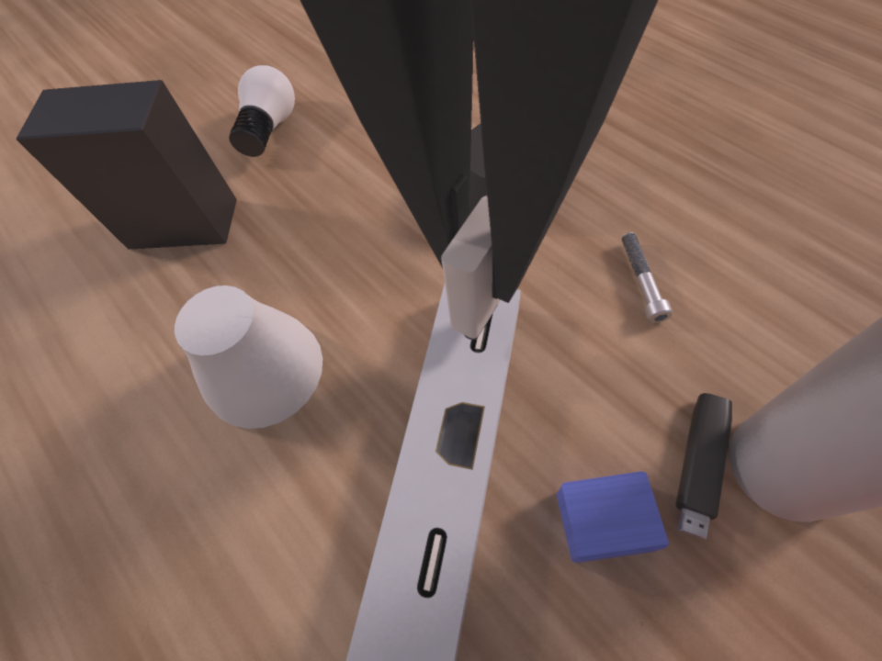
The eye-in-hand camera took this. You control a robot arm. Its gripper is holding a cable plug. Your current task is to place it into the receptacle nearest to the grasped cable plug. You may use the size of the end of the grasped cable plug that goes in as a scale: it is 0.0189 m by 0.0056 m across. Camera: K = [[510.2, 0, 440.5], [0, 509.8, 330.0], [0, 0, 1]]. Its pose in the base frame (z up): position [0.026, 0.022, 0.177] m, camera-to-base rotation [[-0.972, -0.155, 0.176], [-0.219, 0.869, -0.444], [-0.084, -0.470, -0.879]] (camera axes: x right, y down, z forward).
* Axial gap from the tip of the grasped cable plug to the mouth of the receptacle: 0.008 m

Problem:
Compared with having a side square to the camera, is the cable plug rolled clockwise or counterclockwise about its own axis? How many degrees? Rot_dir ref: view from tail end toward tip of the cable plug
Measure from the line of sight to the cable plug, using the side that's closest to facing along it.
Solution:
Clockwise, 30°
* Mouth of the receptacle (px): x=481, y=329
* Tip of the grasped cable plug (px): x=481, y=317
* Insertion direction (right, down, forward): [0.08, 0.47, 0.88]
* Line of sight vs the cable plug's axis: 29°

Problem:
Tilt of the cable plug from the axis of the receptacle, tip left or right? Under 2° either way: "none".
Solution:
none

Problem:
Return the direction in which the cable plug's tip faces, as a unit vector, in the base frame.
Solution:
[0.00, 0.00, -1.00]

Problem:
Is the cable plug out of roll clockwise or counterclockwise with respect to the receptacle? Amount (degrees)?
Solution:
Clockwise, 18°
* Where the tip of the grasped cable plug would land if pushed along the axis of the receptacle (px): x=481, y=329

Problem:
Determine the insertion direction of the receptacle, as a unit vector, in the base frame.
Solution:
[0.00, 0.00, -1.00]
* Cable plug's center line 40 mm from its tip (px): x=479, y=247
